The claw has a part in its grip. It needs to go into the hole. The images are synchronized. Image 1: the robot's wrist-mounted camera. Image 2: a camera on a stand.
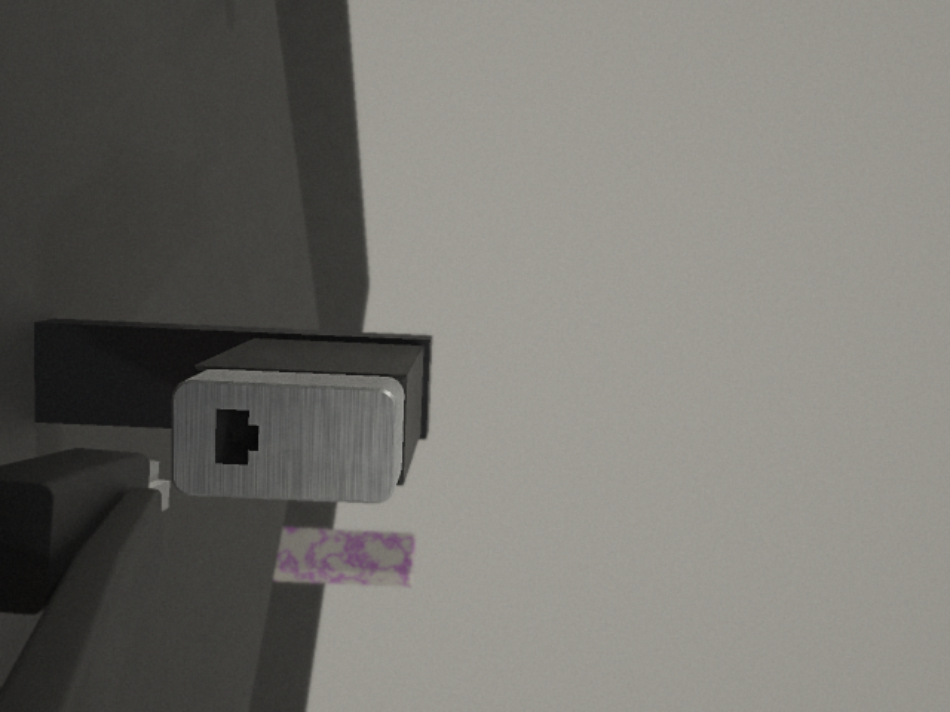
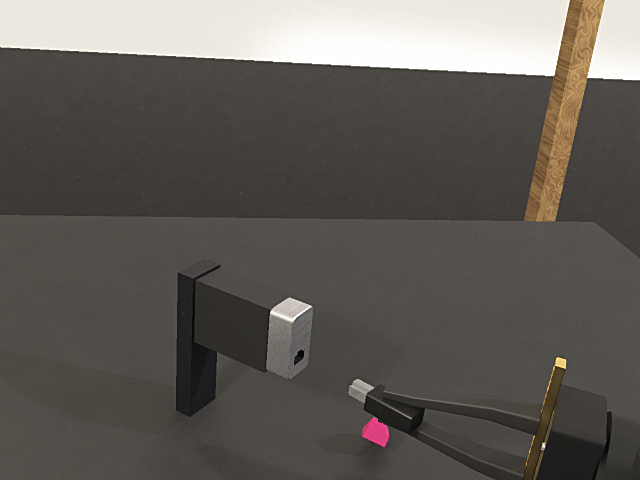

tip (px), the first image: [139, 491]
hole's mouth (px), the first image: [232, 437]
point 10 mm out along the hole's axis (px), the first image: [220, 446]
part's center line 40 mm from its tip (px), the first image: [35, 532]
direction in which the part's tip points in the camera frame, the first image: [0.03, -0.01, 1.00]
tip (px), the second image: [353, 386]
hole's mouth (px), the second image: [299, 357]
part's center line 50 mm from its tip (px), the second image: [416, 421]
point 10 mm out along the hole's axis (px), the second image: [311, 362]
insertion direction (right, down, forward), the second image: [-0.85, -0.28, 0.45]
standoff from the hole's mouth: 43.8 mm
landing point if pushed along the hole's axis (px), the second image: [299, 363]
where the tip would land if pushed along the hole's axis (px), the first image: [206, 442]
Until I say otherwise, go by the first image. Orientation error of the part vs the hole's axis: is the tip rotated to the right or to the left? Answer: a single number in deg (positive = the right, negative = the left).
1
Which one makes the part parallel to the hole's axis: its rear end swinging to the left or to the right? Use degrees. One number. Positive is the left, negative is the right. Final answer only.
-1
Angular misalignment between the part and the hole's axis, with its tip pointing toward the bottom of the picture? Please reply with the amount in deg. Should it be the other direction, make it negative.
6
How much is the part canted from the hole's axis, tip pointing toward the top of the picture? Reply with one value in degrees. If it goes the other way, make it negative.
-6
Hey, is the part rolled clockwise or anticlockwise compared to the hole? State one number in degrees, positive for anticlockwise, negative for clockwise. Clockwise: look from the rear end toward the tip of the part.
-2
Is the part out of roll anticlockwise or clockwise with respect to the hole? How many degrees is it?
clockwise, 2°
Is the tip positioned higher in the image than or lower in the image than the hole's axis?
lower
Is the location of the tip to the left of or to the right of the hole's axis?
left
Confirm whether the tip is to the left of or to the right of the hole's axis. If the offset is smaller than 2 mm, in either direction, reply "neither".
left
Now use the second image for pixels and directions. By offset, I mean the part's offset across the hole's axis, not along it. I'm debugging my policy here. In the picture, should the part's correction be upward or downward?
Upward
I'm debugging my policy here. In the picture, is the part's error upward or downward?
Downward
